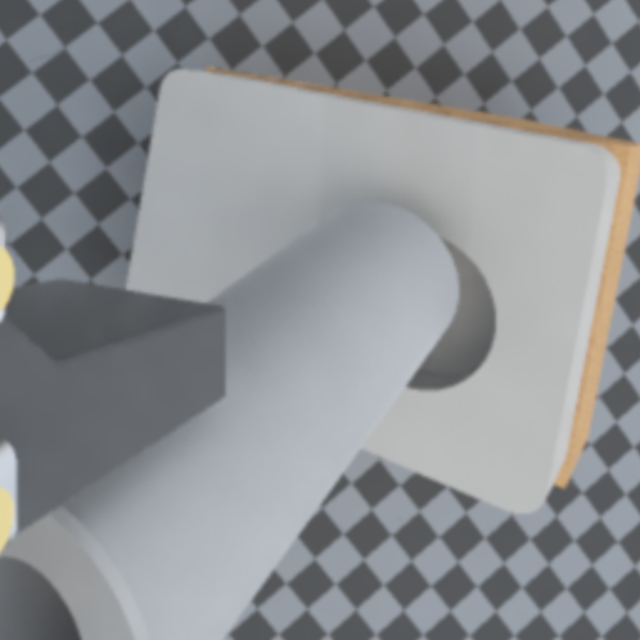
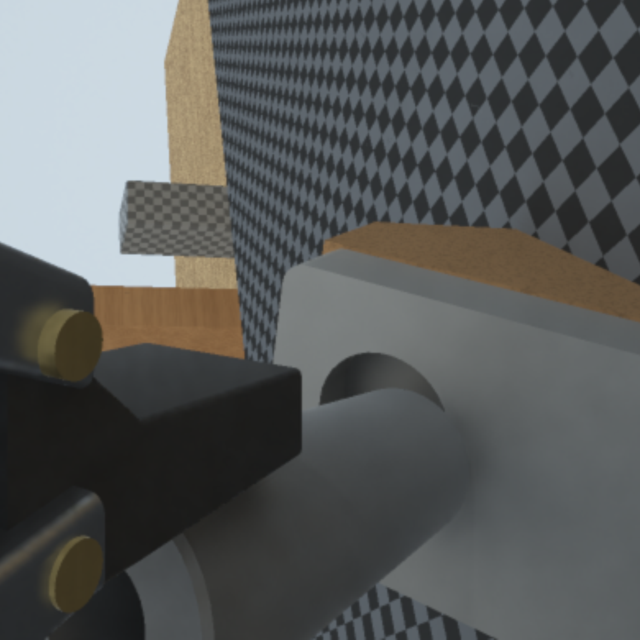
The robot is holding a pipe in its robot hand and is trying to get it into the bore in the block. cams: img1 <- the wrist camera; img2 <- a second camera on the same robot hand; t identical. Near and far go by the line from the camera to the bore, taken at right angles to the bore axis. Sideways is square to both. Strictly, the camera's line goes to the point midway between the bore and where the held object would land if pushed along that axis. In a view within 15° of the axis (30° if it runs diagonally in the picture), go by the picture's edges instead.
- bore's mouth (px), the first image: [414, 309]
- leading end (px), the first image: [379, 275]
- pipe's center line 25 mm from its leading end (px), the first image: [319, 335]
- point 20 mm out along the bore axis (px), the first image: [374, 332]
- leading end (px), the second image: [398, 461]
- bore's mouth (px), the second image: [381, 420]
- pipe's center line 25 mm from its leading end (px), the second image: [346, 488]
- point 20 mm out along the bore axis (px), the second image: [337, 460]
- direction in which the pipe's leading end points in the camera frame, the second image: [0.51, 0.16, 0.85]
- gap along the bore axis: 3.8 mm
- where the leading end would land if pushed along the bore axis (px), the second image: [405, 453]
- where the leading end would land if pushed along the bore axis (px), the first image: [386, 272]
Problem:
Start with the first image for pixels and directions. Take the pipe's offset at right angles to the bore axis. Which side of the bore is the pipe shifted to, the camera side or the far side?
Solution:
The far side, 1.2 mm.
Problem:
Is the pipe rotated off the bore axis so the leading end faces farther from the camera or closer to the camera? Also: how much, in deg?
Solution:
8 degrees closer
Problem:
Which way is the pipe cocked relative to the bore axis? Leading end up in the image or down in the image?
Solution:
up
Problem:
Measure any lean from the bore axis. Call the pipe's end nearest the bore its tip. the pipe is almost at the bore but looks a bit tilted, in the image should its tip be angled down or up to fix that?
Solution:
its tip should be angled down.
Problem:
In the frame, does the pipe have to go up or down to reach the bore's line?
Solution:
It has to go down in the frame.
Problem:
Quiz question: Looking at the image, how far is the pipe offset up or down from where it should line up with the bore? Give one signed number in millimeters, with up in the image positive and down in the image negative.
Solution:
+7.3 mm
